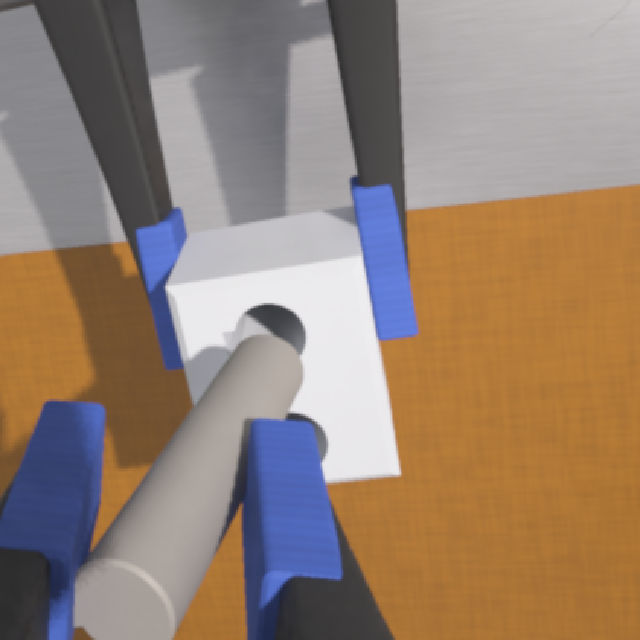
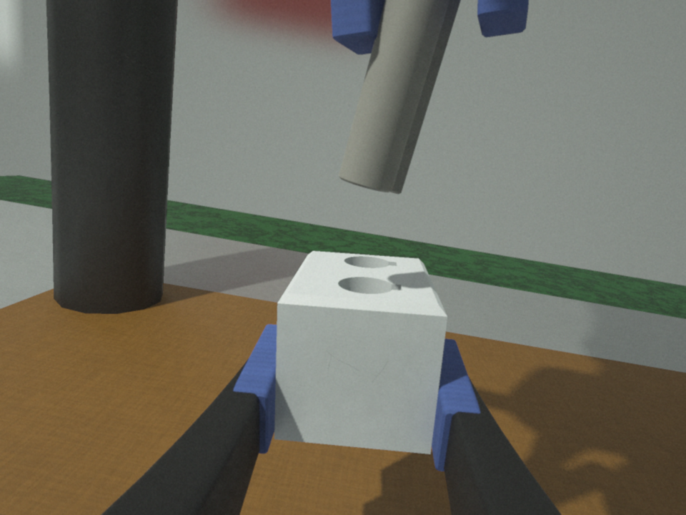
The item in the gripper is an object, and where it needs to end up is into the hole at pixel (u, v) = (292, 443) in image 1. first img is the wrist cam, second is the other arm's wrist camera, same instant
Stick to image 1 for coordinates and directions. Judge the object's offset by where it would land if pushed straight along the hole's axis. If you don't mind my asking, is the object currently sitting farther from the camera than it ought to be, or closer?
closer
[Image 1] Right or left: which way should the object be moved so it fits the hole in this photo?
right
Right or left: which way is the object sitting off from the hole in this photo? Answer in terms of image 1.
left
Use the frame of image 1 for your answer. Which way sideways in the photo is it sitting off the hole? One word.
left
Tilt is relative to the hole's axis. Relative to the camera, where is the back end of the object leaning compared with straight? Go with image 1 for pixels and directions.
Away from the camera
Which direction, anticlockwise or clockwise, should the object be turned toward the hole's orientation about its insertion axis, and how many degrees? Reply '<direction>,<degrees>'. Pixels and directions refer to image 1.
clockwise,12
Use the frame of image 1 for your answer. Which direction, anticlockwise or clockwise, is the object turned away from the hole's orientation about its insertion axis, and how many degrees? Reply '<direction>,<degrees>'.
anticlockwise,12
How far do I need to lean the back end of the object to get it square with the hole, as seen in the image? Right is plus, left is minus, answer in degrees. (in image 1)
12°
